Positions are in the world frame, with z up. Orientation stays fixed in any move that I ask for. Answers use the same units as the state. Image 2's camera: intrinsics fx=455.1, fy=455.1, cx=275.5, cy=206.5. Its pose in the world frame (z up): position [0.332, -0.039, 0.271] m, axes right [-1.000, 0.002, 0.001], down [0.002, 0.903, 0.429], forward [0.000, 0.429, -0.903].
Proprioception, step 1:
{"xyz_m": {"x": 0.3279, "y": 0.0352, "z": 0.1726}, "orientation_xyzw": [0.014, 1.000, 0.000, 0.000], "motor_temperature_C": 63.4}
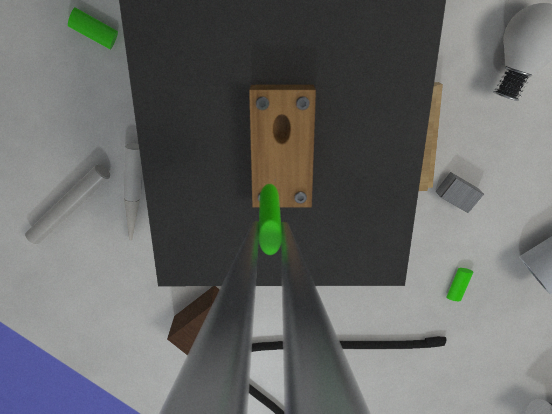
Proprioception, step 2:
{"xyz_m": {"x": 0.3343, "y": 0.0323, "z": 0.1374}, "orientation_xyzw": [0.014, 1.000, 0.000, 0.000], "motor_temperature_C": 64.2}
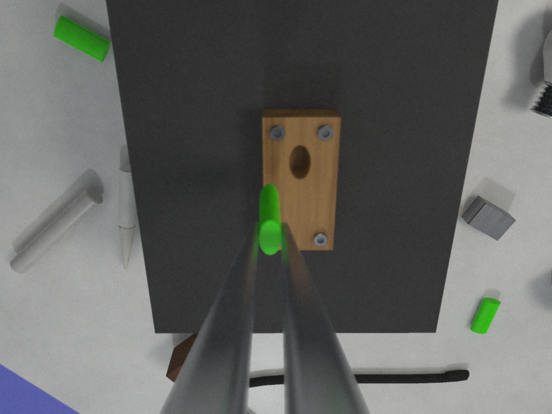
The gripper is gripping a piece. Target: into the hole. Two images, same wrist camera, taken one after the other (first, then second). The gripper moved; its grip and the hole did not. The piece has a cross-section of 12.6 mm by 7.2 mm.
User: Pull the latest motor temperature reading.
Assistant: 64.2 C
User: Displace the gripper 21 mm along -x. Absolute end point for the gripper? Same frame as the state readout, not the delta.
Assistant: {"x": 0.3133, "y": 0.0323, "z": 0.1374}
